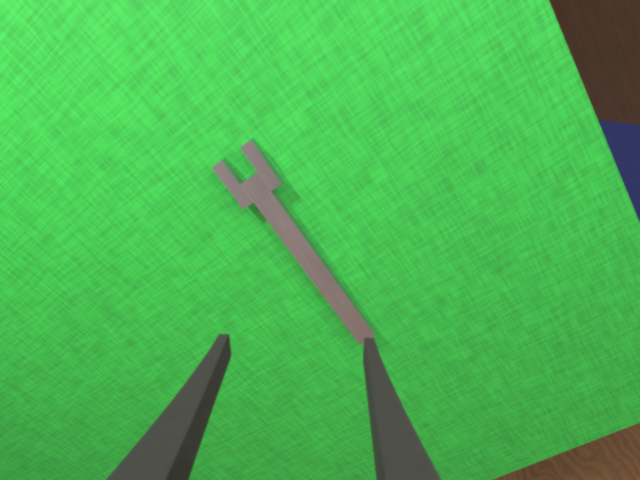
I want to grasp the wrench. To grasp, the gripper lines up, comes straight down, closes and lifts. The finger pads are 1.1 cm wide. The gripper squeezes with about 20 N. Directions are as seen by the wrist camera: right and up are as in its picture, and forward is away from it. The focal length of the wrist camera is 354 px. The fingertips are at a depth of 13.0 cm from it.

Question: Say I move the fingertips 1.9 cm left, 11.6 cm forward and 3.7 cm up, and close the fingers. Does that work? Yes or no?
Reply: No
